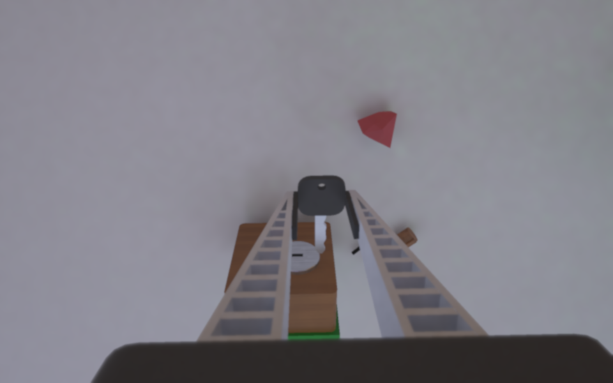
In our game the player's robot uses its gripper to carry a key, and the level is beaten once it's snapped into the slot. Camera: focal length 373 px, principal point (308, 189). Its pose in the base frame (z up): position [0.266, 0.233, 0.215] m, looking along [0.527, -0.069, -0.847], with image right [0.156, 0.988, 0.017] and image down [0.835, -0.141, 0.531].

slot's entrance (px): (297, 255)
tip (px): (320, 251)
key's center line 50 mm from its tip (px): (321, 181)
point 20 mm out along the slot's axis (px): (296, 229)
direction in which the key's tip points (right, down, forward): [0.01, 0.78, 0.62]
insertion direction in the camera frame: [0.01, 0.85, 0.53]
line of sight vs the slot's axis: 48°

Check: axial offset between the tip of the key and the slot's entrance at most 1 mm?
no
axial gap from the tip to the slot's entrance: 10.3 mm
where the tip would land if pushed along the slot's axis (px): (320, 265)
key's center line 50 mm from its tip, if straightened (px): (321, 175)

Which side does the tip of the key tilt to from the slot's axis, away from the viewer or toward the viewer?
away

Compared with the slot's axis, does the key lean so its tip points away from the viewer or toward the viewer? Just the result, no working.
away

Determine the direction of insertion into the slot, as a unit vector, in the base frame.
[0.99, -0.15, 0.00]

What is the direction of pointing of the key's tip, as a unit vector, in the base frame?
[0.98, -0.15, -0.11]

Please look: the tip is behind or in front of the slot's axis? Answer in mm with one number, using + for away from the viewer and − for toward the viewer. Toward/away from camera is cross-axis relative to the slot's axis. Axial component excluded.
-8.9

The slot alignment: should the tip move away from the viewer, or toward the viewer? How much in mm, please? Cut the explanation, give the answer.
away, 8.9 mm

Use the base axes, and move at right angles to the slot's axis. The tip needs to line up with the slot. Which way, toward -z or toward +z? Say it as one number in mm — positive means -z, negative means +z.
9.0

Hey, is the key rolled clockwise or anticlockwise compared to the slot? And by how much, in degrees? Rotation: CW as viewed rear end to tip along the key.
Can't tell exactly from this view: probably between 12° clockwise and 21° anticlockwise. A closer look or another angle would help.

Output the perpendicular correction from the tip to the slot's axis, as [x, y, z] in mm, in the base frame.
[-2.0, -13.3, -9.0]
